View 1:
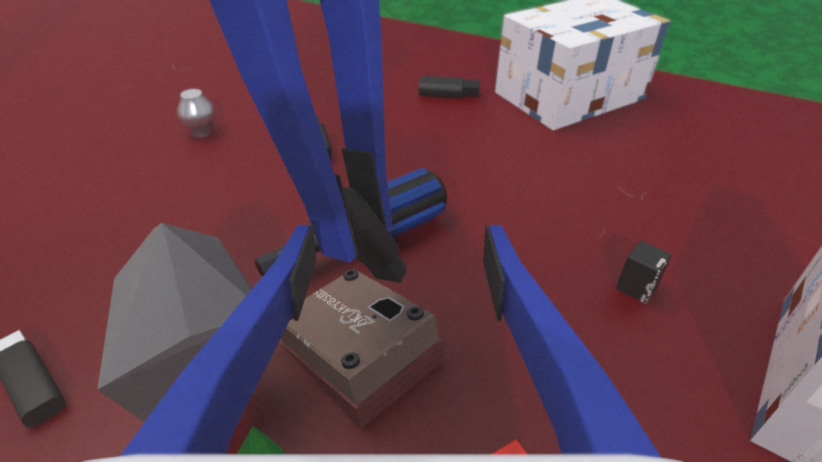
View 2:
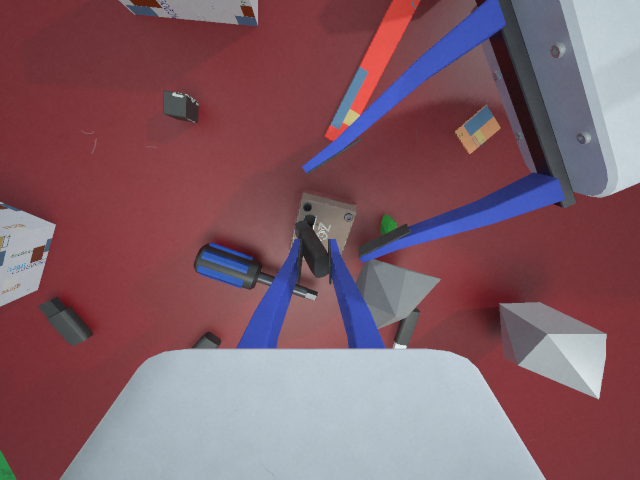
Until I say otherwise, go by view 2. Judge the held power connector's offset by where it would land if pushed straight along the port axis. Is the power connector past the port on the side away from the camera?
No
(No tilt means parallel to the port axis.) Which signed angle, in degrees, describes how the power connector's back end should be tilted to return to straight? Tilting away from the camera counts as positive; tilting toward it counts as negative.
-4°
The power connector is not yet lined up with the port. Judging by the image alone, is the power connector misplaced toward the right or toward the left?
Toward the left
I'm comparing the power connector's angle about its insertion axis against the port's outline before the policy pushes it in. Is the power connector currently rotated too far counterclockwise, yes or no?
Yes.
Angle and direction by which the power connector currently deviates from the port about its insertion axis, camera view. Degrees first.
15° counterclockwise
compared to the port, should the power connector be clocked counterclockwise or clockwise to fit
clockwise
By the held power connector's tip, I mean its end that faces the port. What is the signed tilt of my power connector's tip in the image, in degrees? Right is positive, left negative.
-21°
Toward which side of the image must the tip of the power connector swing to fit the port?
Right
